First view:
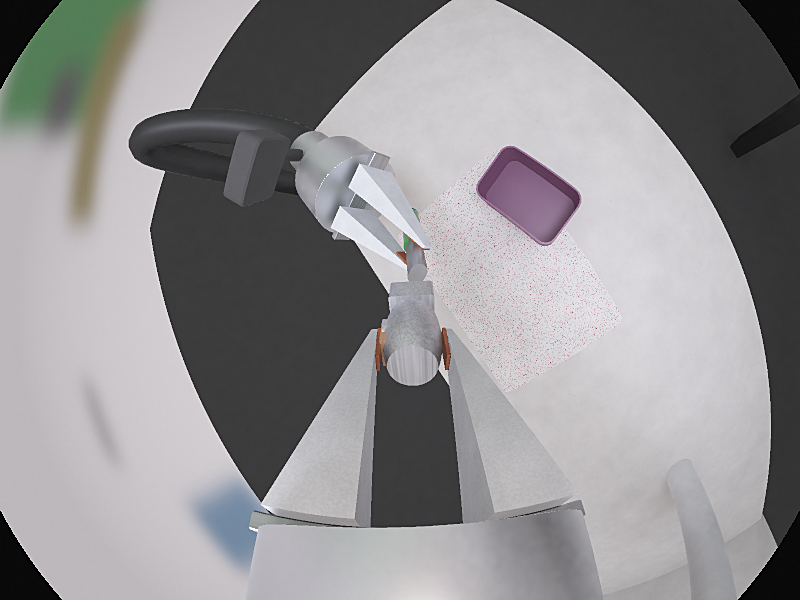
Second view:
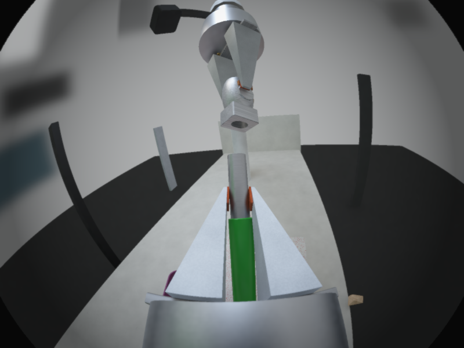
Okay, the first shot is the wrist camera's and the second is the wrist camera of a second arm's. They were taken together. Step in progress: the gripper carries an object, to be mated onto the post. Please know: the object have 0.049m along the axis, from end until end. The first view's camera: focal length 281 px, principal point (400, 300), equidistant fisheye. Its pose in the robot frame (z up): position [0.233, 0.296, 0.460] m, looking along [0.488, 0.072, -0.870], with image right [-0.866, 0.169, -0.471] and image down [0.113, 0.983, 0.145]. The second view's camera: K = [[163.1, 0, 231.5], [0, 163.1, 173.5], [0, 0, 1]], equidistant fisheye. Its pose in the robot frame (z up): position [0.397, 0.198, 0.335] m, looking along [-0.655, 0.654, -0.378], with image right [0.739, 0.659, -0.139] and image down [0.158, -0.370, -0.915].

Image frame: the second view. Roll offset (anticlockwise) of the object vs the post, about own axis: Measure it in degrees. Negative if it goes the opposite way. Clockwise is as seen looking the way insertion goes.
29

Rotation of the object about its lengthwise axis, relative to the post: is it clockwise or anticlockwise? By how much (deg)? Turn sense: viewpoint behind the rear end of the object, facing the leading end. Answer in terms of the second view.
29 degrees anticlockwise

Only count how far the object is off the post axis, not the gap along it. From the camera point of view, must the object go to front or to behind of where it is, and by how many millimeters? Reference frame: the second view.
To behind, 2.2 mm

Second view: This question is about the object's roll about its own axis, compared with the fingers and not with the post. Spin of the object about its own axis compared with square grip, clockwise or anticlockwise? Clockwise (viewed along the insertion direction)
anticlockwise

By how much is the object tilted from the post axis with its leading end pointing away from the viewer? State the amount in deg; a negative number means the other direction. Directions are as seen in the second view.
2

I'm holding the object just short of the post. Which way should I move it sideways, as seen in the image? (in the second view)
Left.

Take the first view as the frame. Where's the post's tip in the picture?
(417, 274)

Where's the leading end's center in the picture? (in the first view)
(412, 302)

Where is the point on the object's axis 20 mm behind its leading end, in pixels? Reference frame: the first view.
(412, 324)

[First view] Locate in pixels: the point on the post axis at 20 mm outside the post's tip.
(419, 290)

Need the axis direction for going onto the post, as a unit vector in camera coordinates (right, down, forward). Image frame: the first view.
[0.00, -0.55, 0.84]

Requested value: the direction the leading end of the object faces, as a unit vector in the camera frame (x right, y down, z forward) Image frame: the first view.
[0.04, -0.55, 0.83]

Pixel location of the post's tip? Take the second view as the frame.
(236, 155)

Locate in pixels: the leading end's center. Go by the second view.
(239, 124)

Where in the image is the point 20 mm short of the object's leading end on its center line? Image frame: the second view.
(238, 106)

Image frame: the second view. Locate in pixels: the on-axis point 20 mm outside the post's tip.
(235, 134)

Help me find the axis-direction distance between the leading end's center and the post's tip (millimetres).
28.0

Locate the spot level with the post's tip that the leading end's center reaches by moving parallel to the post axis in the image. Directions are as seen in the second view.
(242, 154)

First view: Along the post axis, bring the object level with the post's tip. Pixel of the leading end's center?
(410, 278)
